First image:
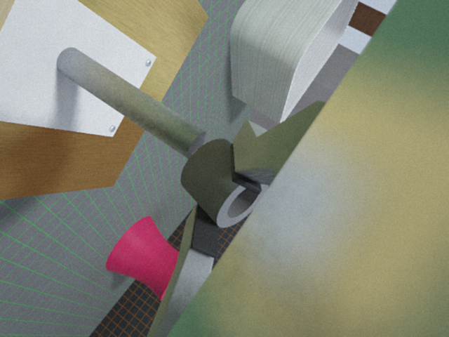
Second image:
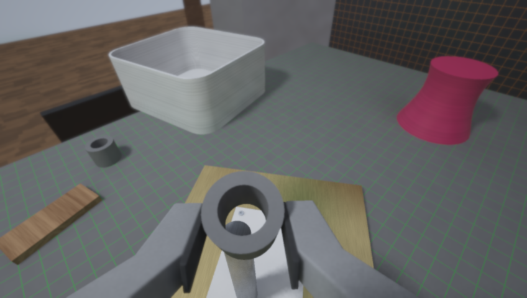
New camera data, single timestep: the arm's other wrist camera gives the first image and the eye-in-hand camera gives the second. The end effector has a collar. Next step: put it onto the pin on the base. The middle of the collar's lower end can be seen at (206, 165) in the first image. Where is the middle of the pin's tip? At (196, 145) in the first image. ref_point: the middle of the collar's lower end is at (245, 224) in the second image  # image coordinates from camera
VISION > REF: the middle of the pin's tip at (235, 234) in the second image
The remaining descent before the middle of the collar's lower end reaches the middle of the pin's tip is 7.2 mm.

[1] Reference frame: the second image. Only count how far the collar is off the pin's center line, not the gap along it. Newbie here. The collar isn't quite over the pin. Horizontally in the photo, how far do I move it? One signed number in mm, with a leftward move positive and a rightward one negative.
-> +4 mm
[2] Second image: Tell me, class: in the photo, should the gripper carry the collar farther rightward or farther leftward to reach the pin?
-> It should carry it farther leftward.
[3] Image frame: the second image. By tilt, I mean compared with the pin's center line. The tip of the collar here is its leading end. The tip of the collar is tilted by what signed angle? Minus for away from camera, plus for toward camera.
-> -20°
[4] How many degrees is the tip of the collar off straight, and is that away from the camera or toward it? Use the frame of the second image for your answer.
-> 20°, away from the camera
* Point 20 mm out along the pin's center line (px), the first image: (239, 173)
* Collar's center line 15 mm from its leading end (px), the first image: (232, 189)
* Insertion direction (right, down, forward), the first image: [-0.82, -0.54, 0.20]
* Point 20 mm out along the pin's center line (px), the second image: (230, 204)
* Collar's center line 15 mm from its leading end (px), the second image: (244, 214)
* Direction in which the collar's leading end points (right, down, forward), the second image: [-0.03, 0.49, 0.87]
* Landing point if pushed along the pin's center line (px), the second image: (247, 233)
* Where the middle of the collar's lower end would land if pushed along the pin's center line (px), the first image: (192, 155)
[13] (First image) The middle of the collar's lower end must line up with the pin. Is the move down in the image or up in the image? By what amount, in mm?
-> 4 mm up
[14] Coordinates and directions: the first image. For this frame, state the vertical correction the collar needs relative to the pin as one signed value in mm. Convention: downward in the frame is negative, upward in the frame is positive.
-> +4 mm
